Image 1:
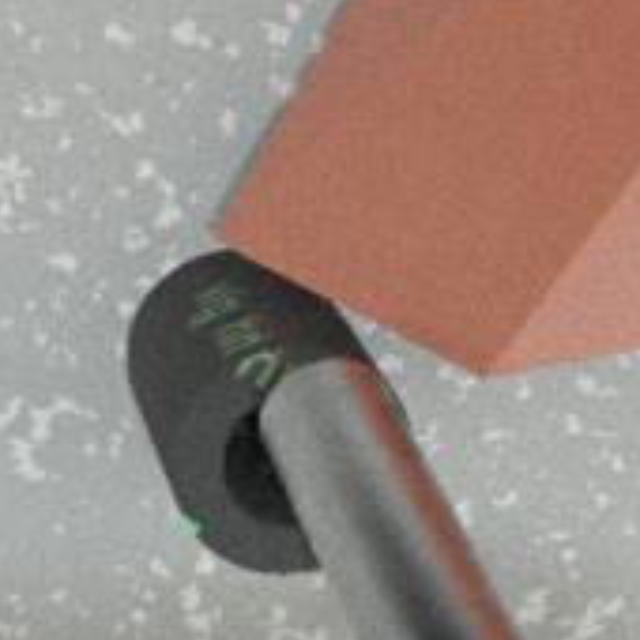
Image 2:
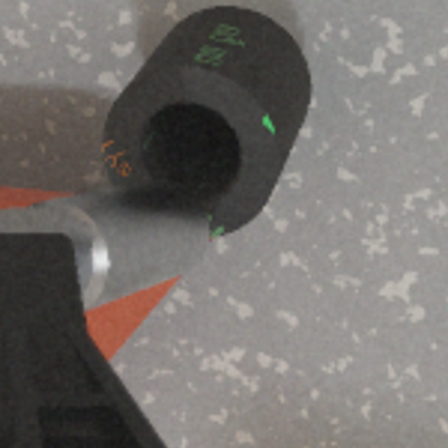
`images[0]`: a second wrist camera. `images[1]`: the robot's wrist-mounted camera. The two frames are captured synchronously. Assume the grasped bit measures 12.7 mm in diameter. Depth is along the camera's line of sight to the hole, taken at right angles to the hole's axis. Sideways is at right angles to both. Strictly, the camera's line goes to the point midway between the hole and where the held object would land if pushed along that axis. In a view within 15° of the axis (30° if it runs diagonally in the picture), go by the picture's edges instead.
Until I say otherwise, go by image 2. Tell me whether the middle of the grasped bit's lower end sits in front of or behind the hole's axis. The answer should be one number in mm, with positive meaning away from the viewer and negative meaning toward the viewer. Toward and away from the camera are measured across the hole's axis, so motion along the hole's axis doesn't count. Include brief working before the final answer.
Image 2: leading end at x=165, y=227, hole at x=189, y=153
Image 1: leading end at x=321, y=407, hole at x=294, y=462
Let g be the gap along the axis, d the offset away from image 2's camera, and s the offset to the right in image 2
s ≈ 2.2 mm
In image 2 it looks 10.0 mm out along the axis: 0.37 g + 0.93 d - 0.01 s = 10.0
In image 1 it looks -3.4 mm out along the axis: 0.41 g - 0.6 d - 0.69 s = -3.4
Solving: g = 7.1 mm, d = 8.0 mm
Answer: 8.0
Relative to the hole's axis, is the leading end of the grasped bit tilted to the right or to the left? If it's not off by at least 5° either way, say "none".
Right
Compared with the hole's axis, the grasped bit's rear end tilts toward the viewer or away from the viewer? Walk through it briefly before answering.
Leading end at x=165, y=227
30 mm back along its center line: x=95, y=247
If it were straight, that would be at x=113, y=318
The difference has a component of 46.0 px toward the viewer
At about 7.76 px/mm, that's 46.0 / 7.76 = 5.9 mm
Its rear end leans asin(5.9 / 30) = 11° that way, so its leading end points away from the viewer
Answer: Toward
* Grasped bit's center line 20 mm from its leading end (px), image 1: x=387, y=535
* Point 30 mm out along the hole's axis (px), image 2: x=141, y=232
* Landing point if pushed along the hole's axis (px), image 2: x=175, y=209
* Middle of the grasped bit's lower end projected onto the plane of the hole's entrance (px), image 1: x=306, y=383
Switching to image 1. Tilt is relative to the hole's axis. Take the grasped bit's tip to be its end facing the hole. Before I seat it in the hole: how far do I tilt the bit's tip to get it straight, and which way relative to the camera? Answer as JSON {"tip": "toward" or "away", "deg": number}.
{"tip": "away", "deg": 16}
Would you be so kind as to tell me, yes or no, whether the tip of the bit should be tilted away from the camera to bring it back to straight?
Yes
